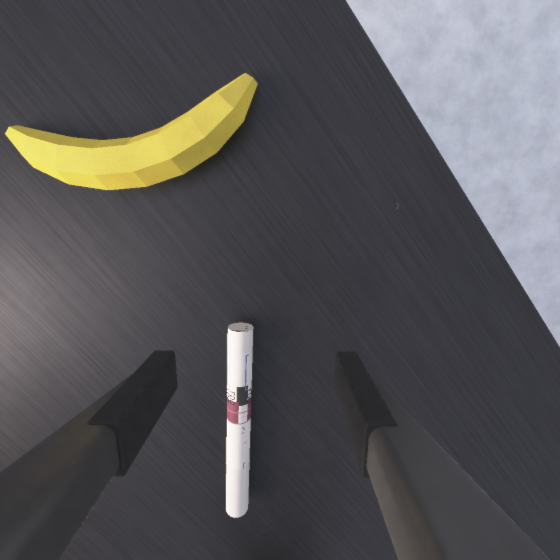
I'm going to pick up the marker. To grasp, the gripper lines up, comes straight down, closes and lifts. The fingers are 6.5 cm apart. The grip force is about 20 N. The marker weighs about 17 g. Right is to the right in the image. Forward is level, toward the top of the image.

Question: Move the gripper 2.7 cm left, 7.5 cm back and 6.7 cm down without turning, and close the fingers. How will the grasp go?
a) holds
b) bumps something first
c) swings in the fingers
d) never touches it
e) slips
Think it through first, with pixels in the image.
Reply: Open fingertips: (179, 419) and (273, 420)
Their height above the table: 0.6 cm
Way in: clear.
The fingers overlap it by 1.0 cm from their tips.
Width at the pads: 1.5 cm
Once gripped, the pads press on it head-on.
Weight: about 17 g
Center of mass: (238, 423), 0.2 cm horizontally from the middle of where it's gripped
The pads can hold that.
Answer: a
